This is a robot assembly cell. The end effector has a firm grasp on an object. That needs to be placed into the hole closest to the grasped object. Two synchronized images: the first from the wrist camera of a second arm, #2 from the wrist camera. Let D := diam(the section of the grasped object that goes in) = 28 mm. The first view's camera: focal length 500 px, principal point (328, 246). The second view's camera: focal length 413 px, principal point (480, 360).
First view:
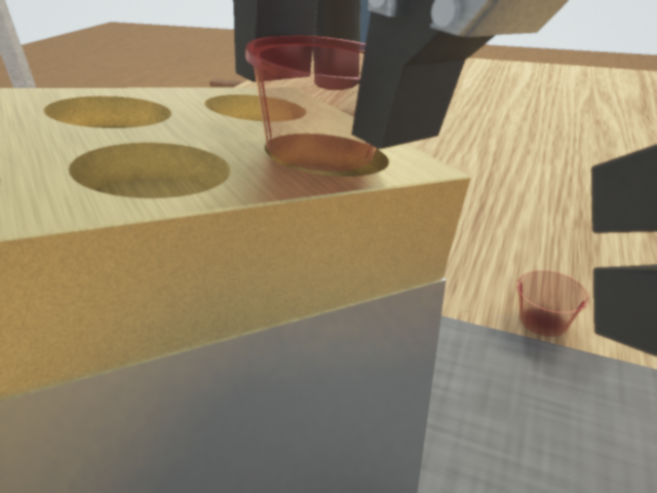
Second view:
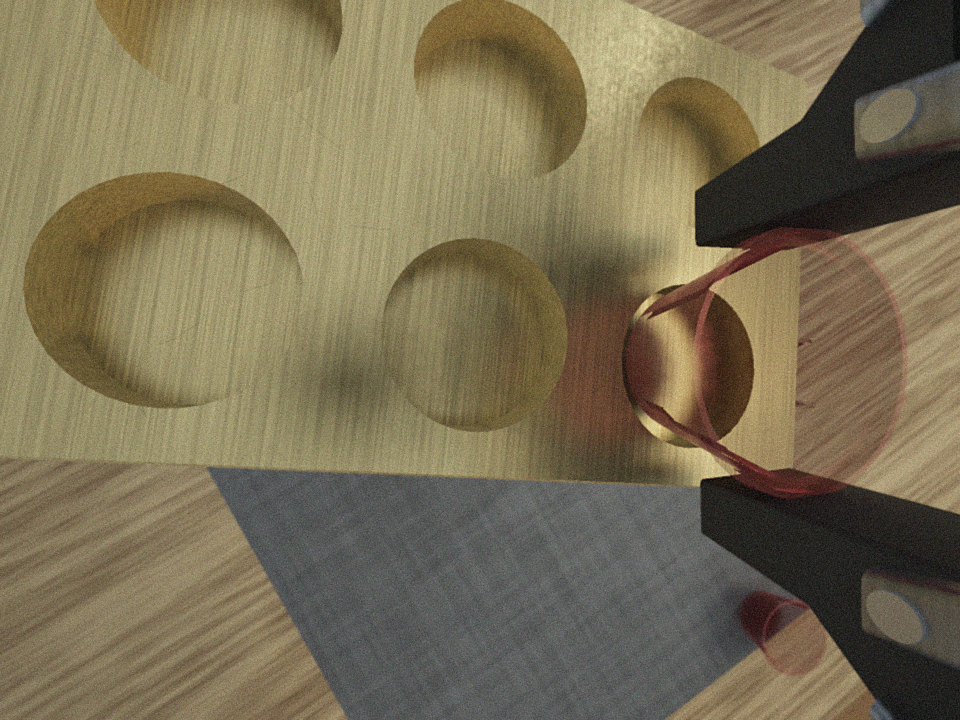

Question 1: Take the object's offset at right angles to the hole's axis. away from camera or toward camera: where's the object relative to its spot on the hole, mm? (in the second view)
toward camera, 2.0 mm

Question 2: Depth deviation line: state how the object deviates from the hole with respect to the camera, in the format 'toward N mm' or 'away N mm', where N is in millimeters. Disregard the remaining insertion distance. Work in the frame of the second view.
toward 2.0 mm

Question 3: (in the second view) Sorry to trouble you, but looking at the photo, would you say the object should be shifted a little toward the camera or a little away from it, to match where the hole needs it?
away

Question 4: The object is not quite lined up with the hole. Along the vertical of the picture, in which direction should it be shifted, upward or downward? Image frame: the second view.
Downward

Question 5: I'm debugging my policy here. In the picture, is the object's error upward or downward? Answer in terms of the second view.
Upward

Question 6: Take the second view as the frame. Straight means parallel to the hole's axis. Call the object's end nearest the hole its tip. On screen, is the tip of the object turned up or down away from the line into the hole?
up

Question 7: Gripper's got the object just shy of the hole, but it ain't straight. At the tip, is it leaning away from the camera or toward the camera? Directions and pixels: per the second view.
Away

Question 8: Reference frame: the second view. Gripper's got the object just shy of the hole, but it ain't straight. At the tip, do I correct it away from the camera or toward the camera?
Toward
